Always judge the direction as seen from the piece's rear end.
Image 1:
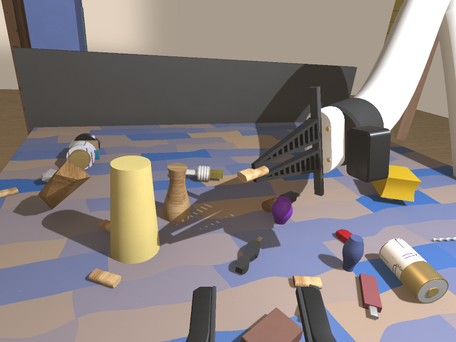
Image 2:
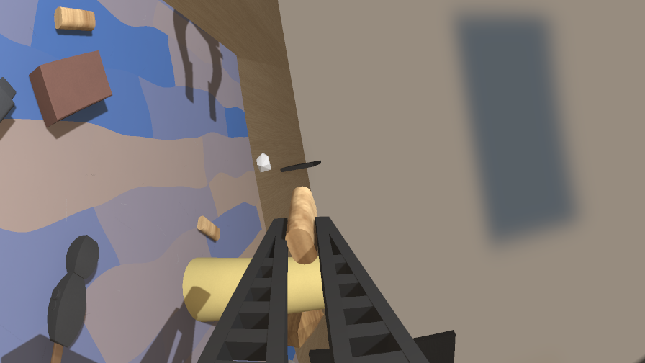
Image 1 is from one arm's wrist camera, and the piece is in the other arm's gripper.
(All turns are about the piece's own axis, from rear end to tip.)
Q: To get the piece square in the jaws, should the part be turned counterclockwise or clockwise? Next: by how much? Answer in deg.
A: clockwise, 16°
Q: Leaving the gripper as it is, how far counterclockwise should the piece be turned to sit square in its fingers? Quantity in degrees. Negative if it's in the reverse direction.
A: -16
